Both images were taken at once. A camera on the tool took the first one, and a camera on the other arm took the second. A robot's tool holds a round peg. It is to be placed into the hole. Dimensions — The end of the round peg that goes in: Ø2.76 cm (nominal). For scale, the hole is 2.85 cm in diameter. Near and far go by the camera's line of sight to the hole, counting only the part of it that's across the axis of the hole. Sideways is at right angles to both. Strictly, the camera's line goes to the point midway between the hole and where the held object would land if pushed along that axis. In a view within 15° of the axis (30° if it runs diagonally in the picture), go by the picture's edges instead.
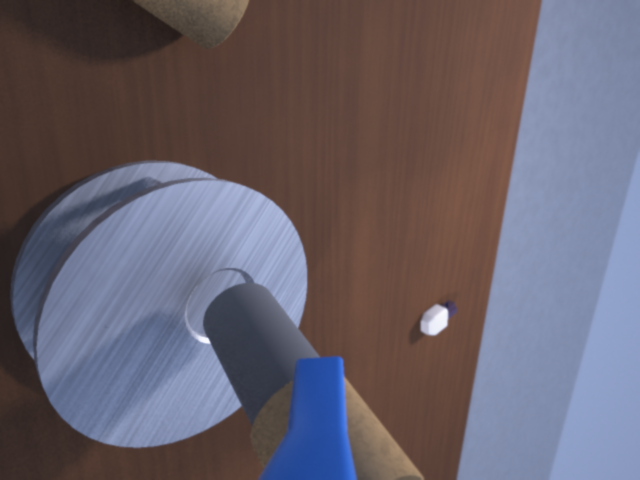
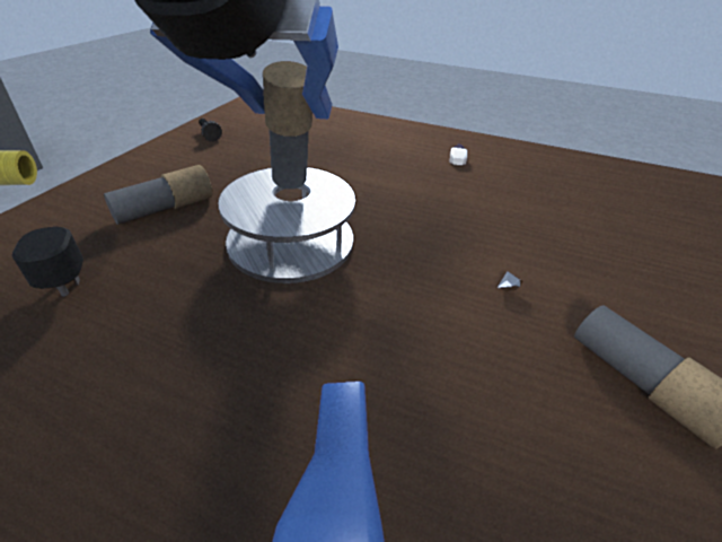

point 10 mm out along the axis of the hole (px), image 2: x=291, y=180
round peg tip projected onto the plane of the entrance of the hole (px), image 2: x=290, y=190
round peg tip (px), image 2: x=289, y=177
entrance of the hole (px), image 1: x=223, y=305
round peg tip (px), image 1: x=239, y=314
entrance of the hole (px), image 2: x=291, y=191
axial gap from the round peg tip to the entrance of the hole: 12.0 mm
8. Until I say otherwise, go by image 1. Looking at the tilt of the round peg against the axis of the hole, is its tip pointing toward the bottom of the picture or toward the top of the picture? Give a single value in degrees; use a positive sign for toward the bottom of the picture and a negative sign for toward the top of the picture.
-14.0
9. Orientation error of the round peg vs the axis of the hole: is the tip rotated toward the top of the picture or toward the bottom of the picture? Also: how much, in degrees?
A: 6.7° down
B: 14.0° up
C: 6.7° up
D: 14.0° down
B
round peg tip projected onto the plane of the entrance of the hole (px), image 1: x=223, y=302
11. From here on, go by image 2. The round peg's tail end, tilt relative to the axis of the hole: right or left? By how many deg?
right, 2.4°
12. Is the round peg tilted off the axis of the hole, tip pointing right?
no
